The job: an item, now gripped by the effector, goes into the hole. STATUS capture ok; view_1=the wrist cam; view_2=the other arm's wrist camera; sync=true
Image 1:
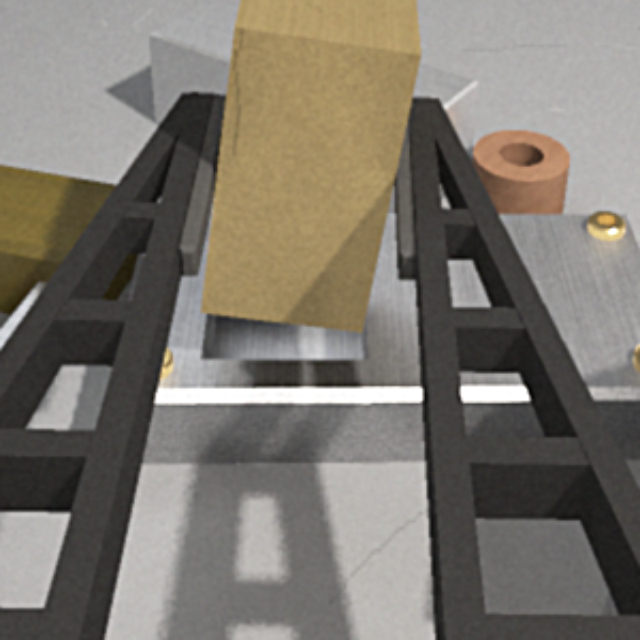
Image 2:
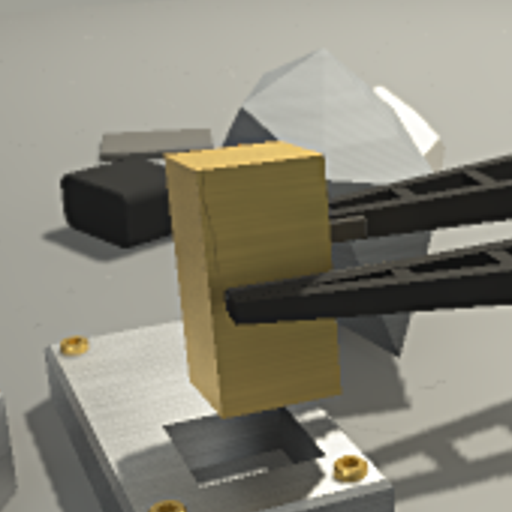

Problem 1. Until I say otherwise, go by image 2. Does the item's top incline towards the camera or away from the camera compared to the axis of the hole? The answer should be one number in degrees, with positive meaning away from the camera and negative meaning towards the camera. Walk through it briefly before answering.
Bottom at (263, 387)
30 mm back along its center line: (248, 222)
If it were straight, that would be at (255, 227)
The difference has a component of 7.8 px away from the camera
At about 1.97 px/mm, that's 7.8 / 1.97 = 4.0 mm
Its top leans asin(4.0 / 30) = 8° that way, so its bottom points towards the camera
Answer: +8
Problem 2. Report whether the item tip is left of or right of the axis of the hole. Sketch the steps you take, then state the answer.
Bottom at (263, 387), hole at (242, 440)
Gap along the axis ≈ 9.6 mm
Pushed straight in, it lands at (265, 434)
Its miss has a component of 23.3 px right
Scale that way ≈ 5.62 px/mm
Offset = 23.3 / 5.62 = 4.1 mm
Answer: right
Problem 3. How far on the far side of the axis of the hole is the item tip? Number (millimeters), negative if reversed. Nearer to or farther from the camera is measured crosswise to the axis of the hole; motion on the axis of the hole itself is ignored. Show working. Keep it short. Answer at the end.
Image 2: bottom at (263, 387), hole at (242, 440)
Image 1: bottom at (286, 272), hole at (286, 305)
Let g be the gap along the axis, d the offset away from image 2's camera, and s the offset to the right in image 2
s ≈ 4.1 mm
In image 2 it looks 9.0 mm out along the axis: 0.86 g + 0.5 d - 0.01 s = 9.0
In image 1 it looks 0.0 mm across the axis (right is positive): 0.94 d - 0.35 s = 0.0
Solving: g = 9.6 mm, d = 1.5 mm
Answer: +1.5
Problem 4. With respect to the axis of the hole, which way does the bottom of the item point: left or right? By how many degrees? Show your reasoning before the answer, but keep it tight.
Bottom at (263, 387)
30 mm back along its center line: (248, 222)
If it were straight, that would be at (255, 227)
The difference has a component of 7.2 px left
At about 6.0 px/mm, that's 7.2 / 6.0 = 1.2 mm
Its top leans asin(1.2 / 30) = 2° that way, so its bottom points right
Answer: right, 2 degrees
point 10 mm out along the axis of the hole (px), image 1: (286, 250)
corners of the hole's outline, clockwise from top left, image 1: (214, 257), (363, 257), (368, 359), (200, 359)
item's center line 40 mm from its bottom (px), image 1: (329, 12)
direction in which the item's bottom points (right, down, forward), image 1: [-0.17, 0.85, 0.50]
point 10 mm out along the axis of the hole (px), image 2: (239, 391)
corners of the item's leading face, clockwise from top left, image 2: (189, 381), (299, 360), (341, 394), (222, 419)
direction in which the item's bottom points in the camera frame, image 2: [0.06, 0.96, 0.27]
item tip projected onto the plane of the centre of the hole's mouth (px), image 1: (287, 325)
